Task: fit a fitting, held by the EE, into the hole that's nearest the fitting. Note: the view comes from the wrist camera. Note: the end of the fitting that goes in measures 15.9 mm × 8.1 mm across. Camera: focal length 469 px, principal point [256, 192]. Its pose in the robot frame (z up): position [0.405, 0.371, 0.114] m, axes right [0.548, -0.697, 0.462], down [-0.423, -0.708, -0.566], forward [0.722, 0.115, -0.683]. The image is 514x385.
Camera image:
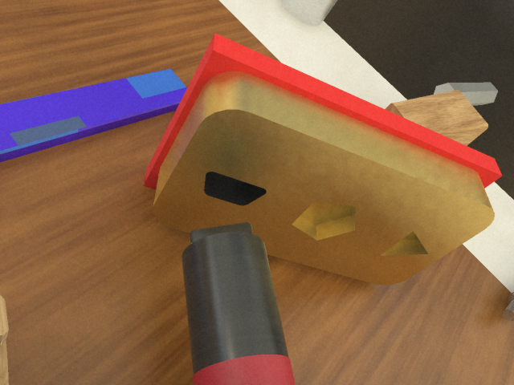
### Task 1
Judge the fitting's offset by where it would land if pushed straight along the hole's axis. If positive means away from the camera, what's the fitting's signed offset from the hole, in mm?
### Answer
+5.5 mm
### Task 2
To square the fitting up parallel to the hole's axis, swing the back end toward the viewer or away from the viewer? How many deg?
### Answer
Toward, 5°
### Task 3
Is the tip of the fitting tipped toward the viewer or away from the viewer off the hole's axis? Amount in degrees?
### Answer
Toward, 5°
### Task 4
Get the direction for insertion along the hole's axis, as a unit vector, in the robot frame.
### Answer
[0.78, 0.62, 0.00]
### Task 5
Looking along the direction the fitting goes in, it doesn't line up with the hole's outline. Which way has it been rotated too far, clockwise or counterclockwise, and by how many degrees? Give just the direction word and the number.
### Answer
counterclockwise 27
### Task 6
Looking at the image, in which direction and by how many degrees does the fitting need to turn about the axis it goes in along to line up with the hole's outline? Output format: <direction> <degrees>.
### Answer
clockwise 27
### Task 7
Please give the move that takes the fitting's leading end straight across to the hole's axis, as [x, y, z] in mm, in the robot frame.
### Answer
[0.0, 0.0, 6.0]
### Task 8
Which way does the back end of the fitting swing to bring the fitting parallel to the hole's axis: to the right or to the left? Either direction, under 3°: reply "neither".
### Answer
Left
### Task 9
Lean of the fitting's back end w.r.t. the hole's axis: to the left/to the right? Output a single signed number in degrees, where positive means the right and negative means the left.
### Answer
10
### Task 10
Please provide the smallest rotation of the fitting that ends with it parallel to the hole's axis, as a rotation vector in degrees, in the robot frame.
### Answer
[0, 0, -11]
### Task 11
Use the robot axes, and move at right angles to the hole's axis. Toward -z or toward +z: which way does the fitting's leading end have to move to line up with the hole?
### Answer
+z
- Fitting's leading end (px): [220, 233]
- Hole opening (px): [231, 190]
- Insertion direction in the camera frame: [-0.01, -0.77, 0.64]
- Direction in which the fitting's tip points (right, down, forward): [-0.18, -0.81, 0.55]
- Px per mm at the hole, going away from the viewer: 2.4
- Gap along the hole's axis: 1.01 cm
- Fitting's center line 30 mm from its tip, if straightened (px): [214, 345]
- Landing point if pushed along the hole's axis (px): [222, 203]
